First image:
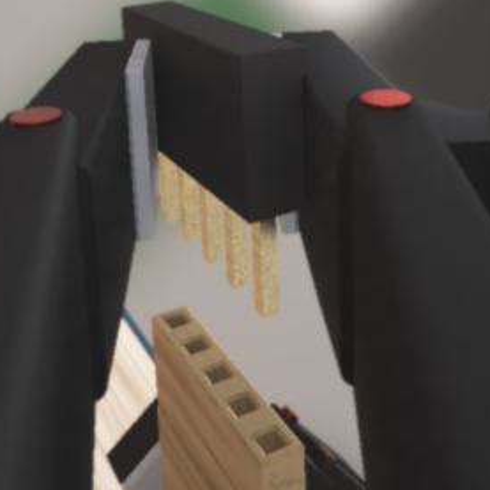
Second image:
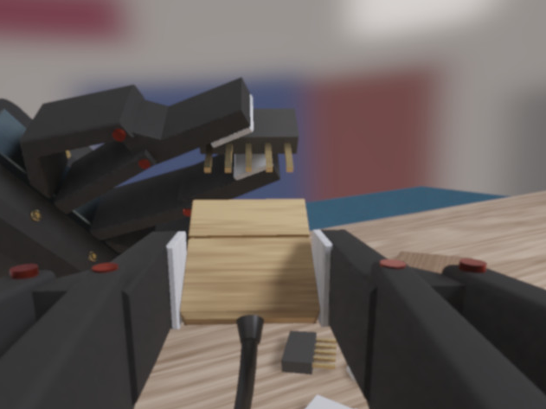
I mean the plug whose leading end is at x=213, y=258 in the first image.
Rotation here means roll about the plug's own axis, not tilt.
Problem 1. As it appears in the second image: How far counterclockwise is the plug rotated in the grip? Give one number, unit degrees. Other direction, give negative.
-25
